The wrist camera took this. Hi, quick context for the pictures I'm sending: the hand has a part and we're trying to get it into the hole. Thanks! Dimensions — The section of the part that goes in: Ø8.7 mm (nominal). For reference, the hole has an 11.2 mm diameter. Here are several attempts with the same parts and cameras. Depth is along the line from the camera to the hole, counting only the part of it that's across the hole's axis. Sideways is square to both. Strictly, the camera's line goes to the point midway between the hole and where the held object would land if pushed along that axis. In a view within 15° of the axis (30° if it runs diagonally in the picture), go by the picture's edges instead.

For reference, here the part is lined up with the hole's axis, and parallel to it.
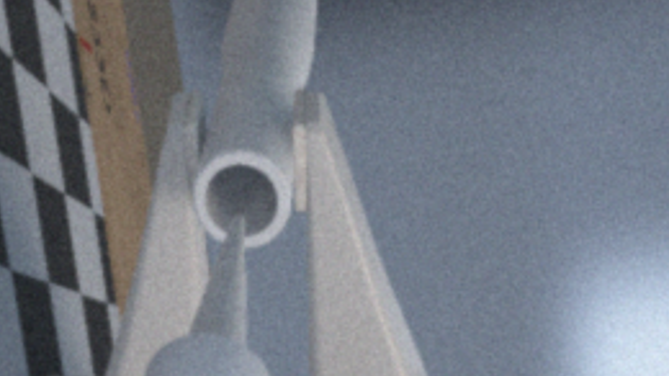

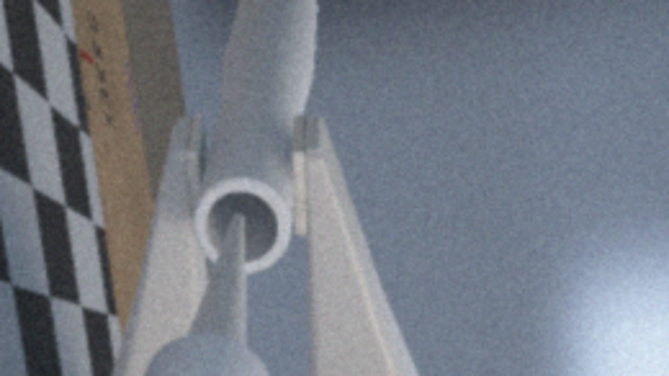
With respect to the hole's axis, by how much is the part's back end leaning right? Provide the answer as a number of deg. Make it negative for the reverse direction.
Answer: 0
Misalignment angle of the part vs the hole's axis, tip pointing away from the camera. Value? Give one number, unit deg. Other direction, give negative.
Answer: 0
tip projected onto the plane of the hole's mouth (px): (241, 204)

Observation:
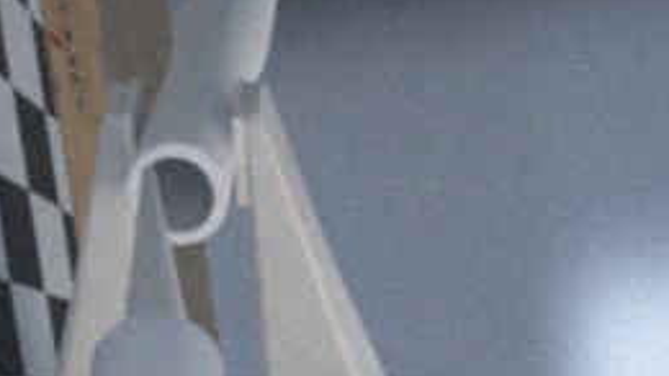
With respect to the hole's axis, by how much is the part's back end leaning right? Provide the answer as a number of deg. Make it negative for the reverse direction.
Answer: 10
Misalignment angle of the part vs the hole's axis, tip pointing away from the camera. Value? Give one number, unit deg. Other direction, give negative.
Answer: -2
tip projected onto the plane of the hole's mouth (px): (150, 165)
